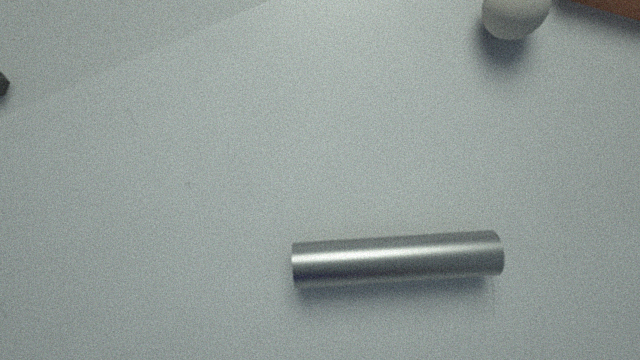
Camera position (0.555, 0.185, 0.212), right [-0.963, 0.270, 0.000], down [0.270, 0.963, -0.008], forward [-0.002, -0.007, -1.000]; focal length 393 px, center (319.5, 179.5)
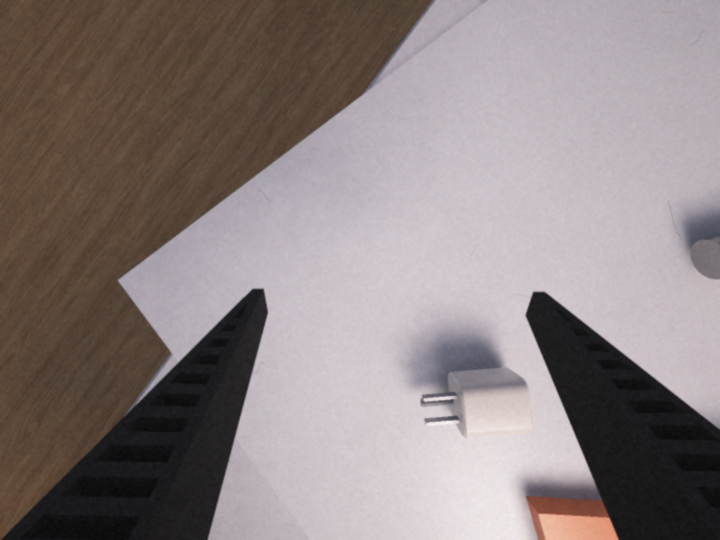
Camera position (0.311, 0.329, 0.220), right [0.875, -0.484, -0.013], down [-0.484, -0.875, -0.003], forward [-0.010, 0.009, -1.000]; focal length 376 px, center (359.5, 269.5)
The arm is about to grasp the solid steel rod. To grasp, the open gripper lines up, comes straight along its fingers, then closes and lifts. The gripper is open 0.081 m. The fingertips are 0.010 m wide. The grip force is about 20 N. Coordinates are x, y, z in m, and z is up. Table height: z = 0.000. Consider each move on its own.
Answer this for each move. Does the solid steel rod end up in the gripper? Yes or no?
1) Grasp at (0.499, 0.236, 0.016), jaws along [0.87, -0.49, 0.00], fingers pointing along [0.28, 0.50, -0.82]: No
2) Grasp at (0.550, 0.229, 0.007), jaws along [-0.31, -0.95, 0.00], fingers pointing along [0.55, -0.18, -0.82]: Yes
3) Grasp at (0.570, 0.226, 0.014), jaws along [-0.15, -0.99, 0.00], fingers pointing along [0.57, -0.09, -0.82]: Yes
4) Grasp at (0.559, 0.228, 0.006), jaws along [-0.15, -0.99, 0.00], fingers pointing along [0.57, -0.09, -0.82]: Yes
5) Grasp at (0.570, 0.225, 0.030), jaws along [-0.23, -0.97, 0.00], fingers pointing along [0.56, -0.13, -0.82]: No
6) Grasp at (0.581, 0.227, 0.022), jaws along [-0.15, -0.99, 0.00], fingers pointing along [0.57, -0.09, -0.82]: No
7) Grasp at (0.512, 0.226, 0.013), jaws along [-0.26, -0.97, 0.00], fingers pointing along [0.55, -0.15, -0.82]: Yes
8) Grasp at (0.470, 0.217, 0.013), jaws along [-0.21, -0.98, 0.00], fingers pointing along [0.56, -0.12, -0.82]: No
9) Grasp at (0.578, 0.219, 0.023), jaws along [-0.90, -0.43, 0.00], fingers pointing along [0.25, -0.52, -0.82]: No
